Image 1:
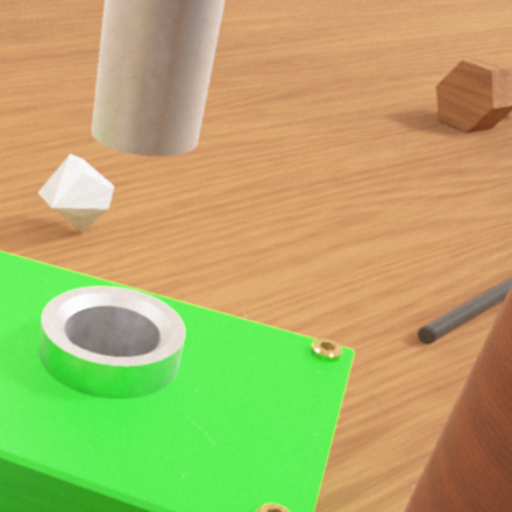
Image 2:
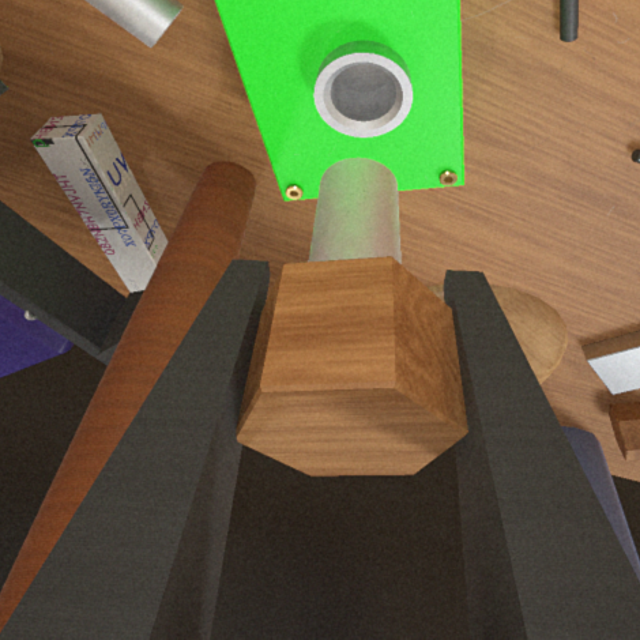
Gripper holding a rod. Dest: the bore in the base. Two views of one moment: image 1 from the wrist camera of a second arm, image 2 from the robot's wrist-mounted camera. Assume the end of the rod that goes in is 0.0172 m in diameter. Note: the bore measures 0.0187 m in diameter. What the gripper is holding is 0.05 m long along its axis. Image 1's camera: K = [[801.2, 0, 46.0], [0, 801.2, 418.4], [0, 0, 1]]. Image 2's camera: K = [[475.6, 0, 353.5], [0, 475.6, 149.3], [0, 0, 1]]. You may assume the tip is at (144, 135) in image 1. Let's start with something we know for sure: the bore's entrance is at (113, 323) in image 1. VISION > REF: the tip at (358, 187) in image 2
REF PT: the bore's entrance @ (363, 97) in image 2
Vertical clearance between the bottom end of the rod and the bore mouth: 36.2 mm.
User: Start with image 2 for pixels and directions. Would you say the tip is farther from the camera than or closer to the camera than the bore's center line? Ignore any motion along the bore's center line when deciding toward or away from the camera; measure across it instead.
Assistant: Farther

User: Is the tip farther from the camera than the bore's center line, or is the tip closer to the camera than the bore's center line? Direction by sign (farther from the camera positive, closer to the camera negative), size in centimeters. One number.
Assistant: +0.07

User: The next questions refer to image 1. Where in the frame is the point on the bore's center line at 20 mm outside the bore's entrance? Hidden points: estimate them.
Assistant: (127, 226)

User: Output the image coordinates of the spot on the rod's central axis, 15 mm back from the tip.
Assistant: (159, 36)

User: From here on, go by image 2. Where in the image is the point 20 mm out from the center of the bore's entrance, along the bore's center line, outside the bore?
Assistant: (361, 140)

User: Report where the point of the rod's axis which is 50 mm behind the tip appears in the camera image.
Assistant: (346, 434)

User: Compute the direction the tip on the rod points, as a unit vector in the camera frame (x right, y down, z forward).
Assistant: [0.04, -0.62, 0.79]

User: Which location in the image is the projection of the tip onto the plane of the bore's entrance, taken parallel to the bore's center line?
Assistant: (363, 100)

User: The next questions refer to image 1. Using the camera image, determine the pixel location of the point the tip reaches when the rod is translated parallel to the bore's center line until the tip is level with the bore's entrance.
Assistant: (116, 324)
